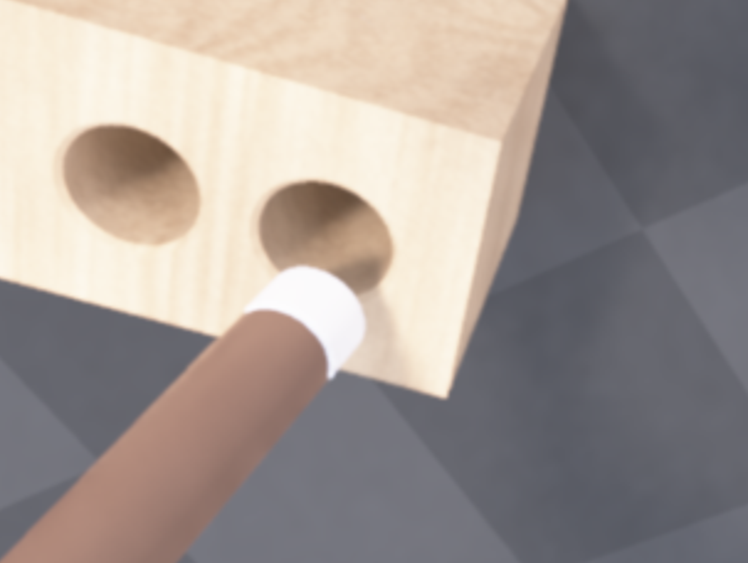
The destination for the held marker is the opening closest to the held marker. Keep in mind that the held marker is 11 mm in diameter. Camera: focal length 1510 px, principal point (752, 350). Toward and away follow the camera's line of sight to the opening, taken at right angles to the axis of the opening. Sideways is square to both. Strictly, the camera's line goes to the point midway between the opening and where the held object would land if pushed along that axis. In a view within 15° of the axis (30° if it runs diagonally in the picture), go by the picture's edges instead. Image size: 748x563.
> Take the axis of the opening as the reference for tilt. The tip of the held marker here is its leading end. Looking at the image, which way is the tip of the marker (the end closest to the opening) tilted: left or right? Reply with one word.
right
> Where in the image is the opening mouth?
(323, 244)
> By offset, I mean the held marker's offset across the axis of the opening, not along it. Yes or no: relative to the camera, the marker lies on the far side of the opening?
Yes
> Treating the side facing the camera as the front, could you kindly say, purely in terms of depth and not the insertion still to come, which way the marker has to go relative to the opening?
Toward the front
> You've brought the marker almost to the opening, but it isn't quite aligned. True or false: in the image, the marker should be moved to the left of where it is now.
True
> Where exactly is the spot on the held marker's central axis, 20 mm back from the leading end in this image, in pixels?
(226, 413)
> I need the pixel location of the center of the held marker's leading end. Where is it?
(320, 307)
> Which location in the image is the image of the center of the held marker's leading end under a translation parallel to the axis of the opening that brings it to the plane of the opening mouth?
(330, 291)
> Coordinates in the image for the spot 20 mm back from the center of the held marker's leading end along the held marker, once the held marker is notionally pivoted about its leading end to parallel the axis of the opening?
(258, 420)
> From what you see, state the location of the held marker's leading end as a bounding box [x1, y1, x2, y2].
[282, 271, 359, 342]
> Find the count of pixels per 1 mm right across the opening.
9.6
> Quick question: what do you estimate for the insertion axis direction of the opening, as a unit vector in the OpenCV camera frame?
[0.07, -0.57, 0.82]
